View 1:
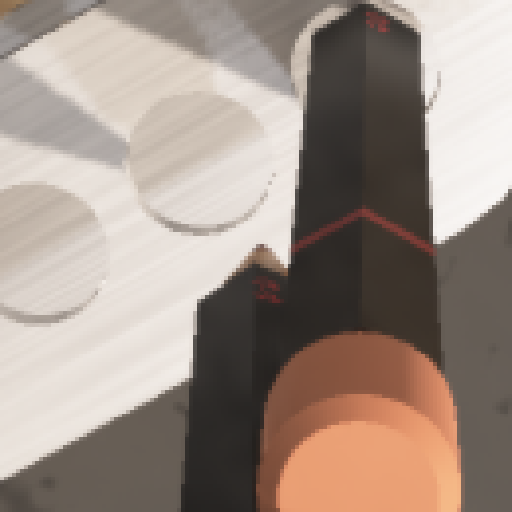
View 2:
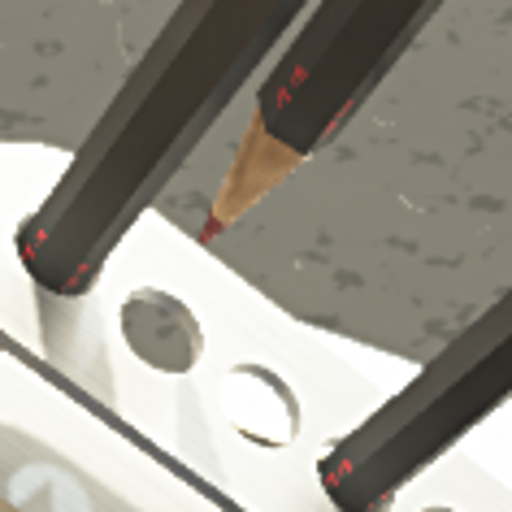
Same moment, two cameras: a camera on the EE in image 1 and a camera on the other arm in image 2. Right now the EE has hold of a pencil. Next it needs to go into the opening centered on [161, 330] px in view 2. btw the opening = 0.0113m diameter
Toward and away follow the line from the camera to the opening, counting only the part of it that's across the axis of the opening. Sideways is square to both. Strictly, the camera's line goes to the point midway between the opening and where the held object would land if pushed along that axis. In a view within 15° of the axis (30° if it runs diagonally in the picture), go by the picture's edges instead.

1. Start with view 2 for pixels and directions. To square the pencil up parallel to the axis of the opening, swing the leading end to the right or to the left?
Left

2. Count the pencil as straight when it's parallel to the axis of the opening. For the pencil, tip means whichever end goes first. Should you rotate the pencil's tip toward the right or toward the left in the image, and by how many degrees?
Toward the left, 2°

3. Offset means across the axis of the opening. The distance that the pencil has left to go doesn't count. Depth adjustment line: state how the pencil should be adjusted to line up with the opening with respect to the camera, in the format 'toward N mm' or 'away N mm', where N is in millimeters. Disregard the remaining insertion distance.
toward 6 mm

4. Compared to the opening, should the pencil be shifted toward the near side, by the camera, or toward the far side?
Toward the near side, 6 mm.
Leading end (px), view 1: (261, 250)
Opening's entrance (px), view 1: (199, 164)
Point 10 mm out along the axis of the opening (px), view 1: (191, 197)
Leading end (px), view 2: (201, 241)
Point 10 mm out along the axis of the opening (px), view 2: (204, 280)
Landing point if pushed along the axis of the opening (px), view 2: (166, 283)
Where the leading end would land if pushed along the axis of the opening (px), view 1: (265, 220)
